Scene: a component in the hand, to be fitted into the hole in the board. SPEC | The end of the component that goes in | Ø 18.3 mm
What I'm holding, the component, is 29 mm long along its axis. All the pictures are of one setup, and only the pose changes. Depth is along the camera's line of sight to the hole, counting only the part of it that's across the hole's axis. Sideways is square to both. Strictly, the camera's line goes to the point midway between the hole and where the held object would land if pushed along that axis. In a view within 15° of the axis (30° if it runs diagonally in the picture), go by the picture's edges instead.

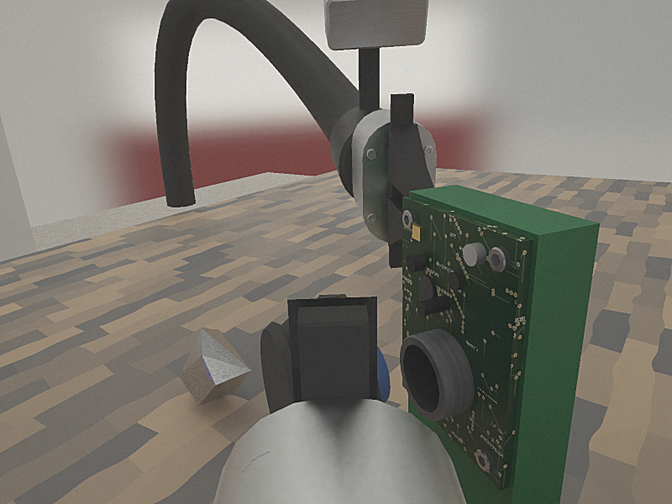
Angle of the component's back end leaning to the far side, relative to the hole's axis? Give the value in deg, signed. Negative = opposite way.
-1
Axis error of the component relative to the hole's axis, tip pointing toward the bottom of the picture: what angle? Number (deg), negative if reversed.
1

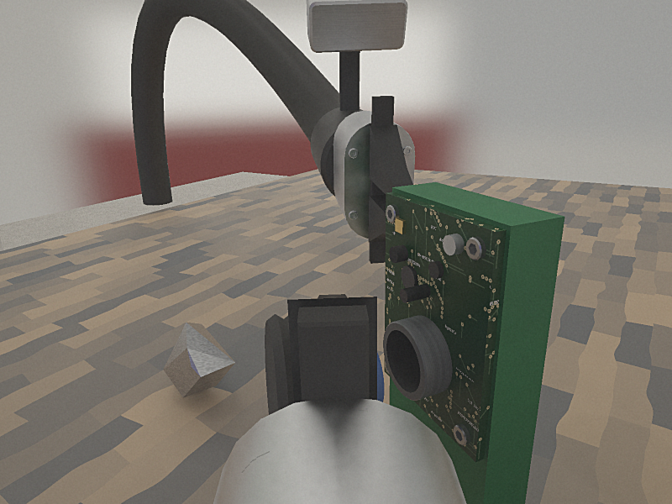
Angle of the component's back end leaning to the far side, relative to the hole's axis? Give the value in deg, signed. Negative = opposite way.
7
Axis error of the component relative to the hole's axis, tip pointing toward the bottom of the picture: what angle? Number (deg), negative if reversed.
9

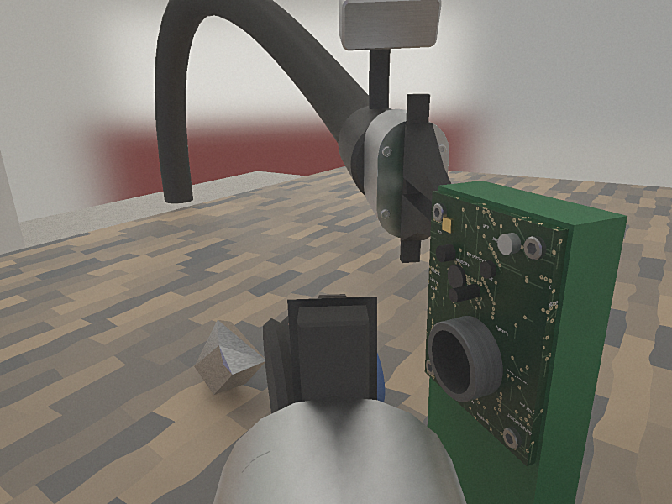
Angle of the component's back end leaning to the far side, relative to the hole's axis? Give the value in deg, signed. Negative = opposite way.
7
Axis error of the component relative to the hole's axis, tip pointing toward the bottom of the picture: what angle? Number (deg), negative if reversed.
5

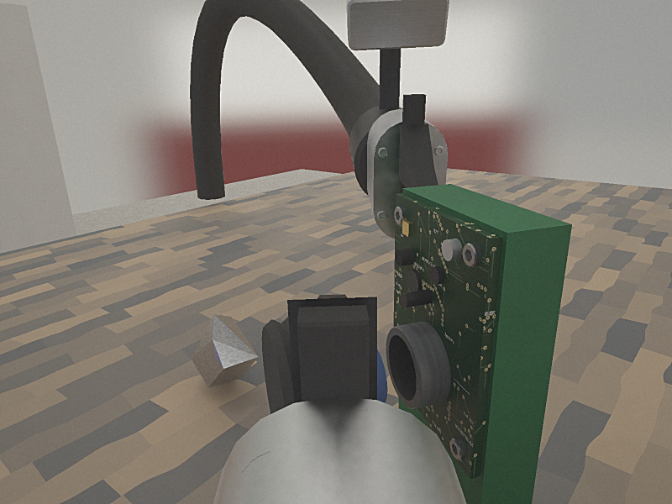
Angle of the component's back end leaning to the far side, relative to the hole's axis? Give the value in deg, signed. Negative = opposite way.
0
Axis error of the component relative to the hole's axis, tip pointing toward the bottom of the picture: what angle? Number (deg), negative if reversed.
0
